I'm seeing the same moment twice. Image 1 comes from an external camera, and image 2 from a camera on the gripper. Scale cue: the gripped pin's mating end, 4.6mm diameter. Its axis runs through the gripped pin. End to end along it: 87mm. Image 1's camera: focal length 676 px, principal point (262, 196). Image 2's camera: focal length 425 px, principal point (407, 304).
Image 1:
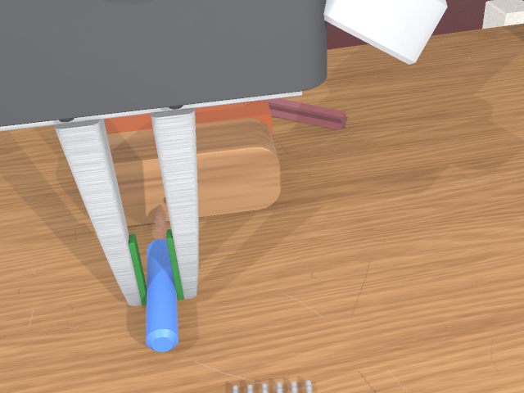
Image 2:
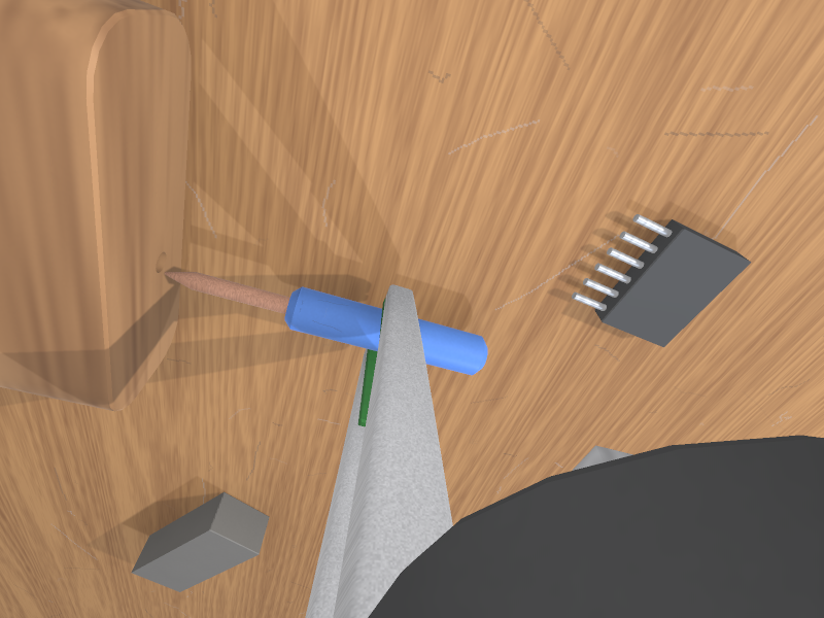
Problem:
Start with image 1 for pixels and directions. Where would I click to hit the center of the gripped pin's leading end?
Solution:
(160, 205)
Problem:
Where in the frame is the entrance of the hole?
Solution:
(168, 200)
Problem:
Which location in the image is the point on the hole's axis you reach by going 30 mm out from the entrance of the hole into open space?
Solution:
(170, 239)
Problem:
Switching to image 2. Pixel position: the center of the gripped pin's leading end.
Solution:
(165, 273)
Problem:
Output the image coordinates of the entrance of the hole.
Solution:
(161, 262)
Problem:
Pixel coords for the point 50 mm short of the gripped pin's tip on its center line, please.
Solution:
(357, 324)
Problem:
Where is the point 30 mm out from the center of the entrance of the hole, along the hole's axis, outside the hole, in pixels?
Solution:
(284, 296)
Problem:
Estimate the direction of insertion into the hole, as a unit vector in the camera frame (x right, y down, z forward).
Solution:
[-0.94, -0.27, -0.18]
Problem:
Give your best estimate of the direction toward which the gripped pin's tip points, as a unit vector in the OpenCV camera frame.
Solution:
[-0.94, -0.26, -0.19]
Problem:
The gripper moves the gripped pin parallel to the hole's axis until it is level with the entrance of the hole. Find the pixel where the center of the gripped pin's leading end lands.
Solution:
(164, 273)
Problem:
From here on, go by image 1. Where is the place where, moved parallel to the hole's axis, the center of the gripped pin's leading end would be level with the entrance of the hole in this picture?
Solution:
(160, 204)
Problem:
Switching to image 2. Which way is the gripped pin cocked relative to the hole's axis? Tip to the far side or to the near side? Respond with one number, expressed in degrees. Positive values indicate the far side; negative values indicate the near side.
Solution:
-1
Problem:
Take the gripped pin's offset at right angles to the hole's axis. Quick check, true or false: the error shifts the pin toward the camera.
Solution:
False
